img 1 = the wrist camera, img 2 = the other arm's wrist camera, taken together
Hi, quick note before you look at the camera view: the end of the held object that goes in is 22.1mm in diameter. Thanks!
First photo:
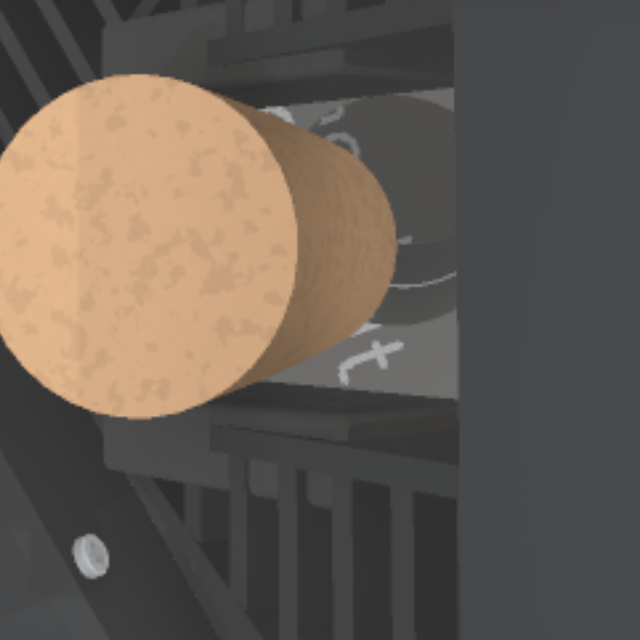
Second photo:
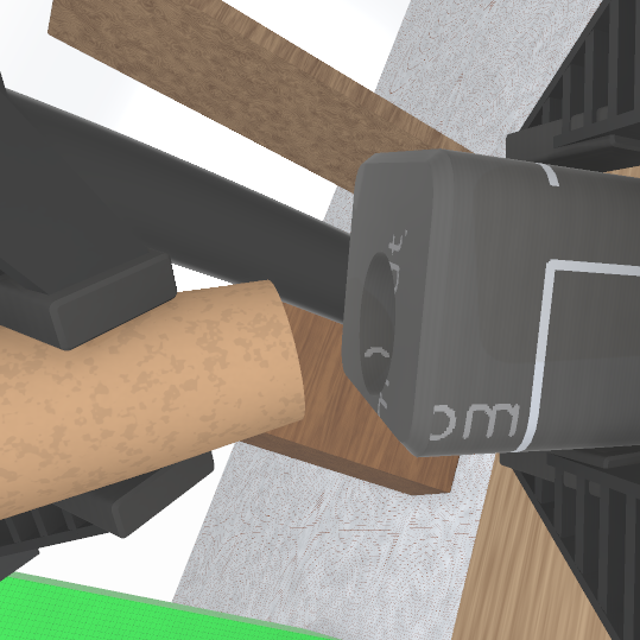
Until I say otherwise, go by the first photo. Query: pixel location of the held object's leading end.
(287, 244)

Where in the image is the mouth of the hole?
(392, 211)

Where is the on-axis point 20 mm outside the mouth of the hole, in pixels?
(377, 256)

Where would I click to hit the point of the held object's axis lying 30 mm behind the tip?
(171, 245)

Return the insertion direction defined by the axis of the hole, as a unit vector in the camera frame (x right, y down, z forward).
[0.16, -0.17, 0.97]

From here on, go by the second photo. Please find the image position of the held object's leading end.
(283, 350)

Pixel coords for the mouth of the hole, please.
(375, 323)

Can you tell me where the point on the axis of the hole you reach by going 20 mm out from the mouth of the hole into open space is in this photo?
(236, 319)

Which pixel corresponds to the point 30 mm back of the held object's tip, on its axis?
(23, 411)

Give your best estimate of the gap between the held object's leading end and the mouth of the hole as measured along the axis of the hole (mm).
14.4 mm

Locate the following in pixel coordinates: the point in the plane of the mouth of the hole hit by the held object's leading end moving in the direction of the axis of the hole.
(386, 351)

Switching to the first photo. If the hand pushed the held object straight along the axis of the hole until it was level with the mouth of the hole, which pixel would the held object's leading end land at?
(305, 213)

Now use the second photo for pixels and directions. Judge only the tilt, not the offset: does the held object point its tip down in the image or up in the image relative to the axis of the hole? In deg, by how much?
up, 15°

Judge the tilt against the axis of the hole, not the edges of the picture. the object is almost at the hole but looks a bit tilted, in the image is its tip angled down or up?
its tip is angled up.

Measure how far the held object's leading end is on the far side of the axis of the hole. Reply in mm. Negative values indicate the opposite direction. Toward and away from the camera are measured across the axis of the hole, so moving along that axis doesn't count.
-7.3

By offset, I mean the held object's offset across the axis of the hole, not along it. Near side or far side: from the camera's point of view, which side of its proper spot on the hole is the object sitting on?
Near side

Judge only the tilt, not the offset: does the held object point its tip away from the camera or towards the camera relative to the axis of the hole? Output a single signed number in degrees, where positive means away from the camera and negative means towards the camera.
2
